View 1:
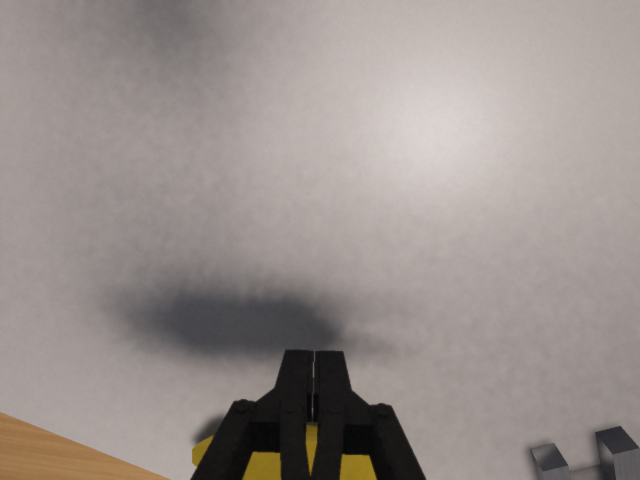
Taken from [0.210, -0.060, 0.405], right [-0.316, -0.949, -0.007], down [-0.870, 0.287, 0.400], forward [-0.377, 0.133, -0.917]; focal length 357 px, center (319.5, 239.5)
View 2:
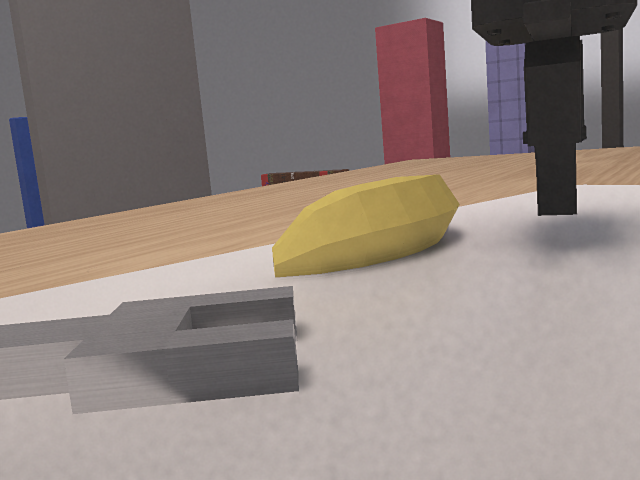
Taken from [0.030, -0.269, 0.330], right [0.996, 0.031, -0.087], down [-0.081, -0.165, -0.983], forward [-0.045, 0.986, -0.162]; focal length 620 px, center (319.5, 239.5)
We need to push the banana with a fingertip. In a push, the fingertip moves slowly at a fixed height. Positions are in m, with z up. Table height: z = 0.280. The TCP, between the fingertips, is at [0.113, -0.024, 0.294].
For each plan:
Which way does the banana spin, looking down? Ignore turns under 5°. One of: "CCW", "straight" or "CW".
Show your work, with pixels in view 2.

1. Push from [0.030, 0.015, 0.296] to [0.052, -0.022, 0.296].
Center of mass: [391, 217]
Path: [344, 211] to [400, 217]
Looking along the push, its line passes 0.007 m right of the center of mass.
Pushing on the right turns it counterclockwise.
Answer: CCW
